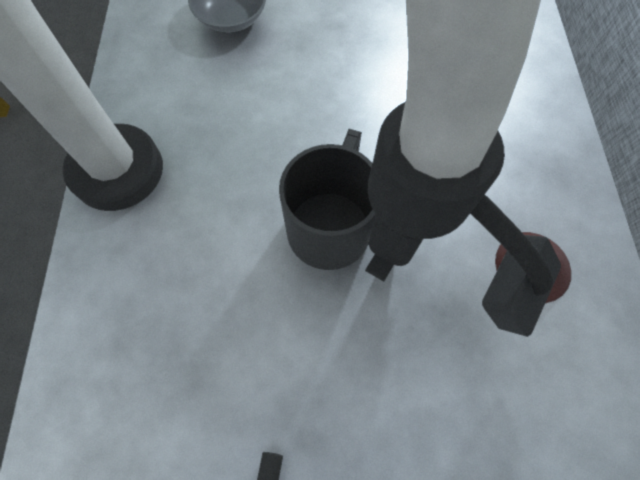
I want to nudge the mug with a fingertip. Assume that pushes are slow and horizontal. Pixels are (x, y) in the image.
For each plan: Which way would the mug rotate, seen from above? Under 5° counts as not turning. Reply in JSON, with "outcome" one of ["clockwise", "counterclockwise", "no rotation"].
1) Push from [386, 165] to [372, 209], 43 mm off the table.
{"outcome": "clockwise"}
